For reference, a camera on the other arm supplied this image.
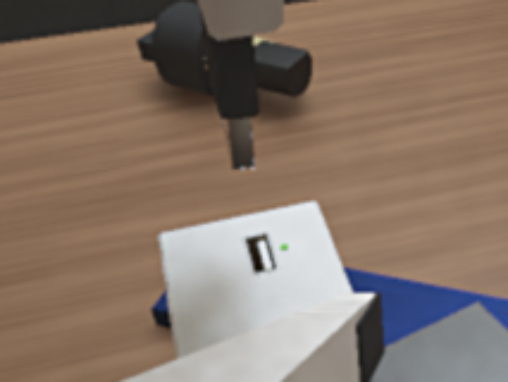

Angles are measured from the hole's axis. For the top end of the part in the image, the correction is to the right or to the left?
left
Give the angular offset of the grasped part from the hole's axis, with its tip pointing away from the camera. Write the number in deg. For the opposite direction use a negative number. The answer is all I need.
-2
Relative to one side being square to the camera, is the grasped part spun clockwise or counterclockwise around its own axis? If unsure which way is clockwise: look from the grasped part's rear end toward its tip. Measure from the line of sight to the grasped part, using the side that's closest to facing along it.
counterclockwise
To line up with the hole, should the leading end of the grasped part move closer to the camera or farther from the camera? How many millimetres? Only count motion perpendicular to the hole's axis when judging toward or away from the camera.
closer, 3.1 mm
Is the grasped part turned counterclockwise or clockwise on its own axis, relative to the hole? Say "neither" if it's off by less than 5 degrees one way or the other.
neither
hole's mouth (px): [260, 253]
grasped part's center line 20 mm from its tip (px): [229, 57]
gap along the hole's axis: 23.4 mm
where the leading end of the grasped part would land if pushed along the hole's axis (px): [258, 244]
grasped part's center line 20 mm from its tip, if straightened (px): [219, 60]
